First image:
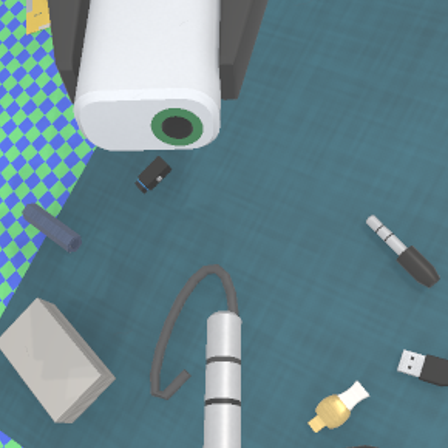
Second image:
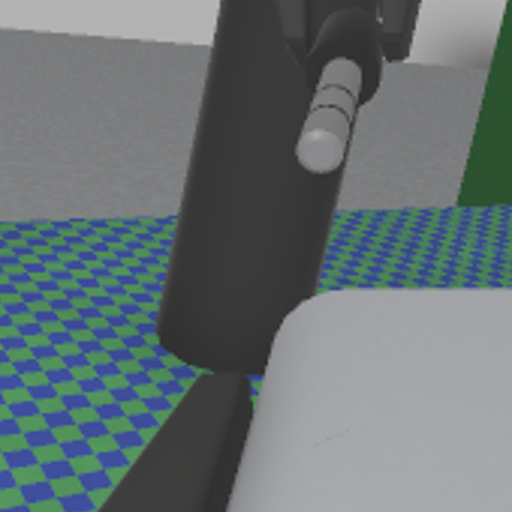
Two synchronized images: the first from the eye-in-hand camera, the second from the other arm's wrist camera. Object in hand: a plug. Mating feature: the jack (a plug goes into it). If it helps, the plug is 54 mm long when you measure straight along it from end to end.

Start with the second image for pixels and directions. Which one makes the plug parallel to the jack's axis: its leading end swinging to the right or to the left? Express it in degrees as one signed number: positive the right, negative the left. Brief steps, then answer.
Leading end at (319, 154)
50 mm back along its center line: (354, 35)
If it were straight, that would be at (354, 35)
The difference has a component of 0.0 px to the left
At about 5.57 px/mm, that's 0.0 / 5.57 = 0.0 mm
Its tail end leans asin(0.0 / 50) = 0° that way
Answer: 0
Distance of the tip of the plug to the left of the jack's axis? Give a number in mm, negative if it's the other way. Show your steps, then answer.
Leading end at (319, 154), jack at (379, 371)
Gap along the axis ≈ 45.3 mm
Pushed straight in, it lands at (256, 368)
Its miss has a component of 120.9 px to the left
Scale that way ≈ 10.95 px/mm
Offset = 120.9 / 10.95 = 11.0 mm
Answer: 11.0
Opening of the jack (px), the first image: (177, 127)
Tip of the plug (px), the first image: (224, 315)
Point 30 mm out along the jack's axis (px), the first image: (169, 245)
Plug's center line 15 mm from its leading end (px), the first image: (223, 393)
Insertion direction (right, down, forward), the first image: [0.02, -0.93, 0.37]
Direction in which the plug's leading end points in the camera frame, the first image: [0.02, -0.93, 0.37]
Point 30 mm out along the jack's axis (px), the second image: (396, 212)
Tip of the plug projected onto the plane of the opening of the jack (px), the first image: (227, 125)
